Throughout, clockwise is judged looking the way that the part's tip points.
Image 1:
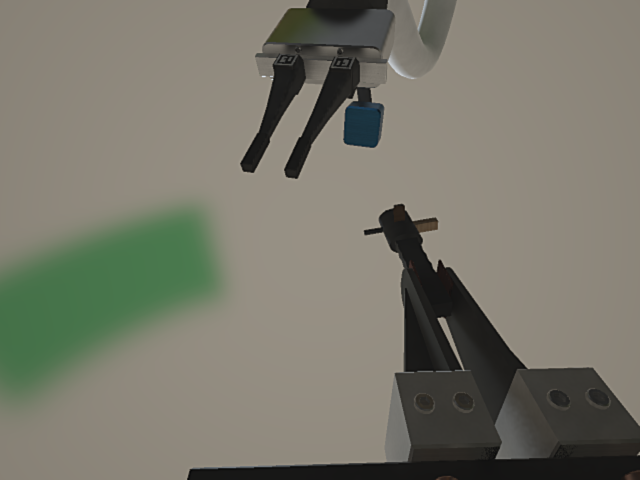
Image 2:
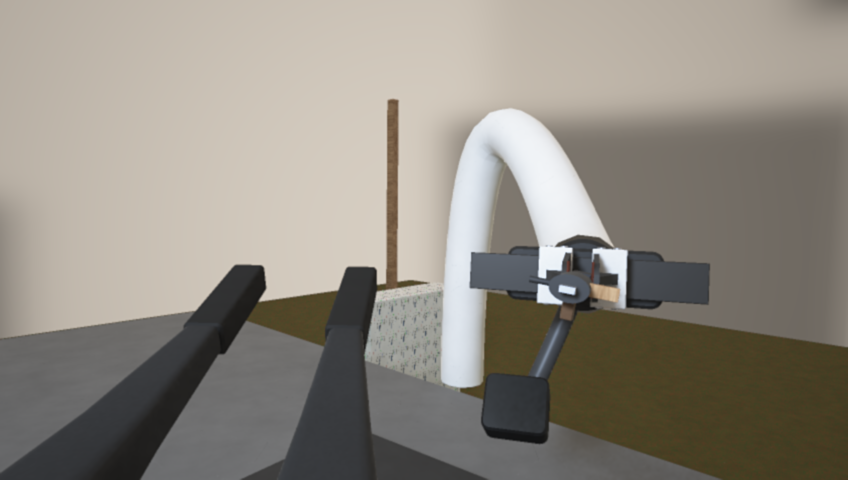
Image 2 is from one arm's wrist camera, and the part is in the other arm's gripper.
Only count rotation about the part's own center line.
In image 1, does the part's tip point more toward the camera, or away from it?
Away
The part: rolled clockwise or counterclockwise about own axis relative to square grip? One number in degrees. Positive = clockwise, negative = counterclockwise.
-7
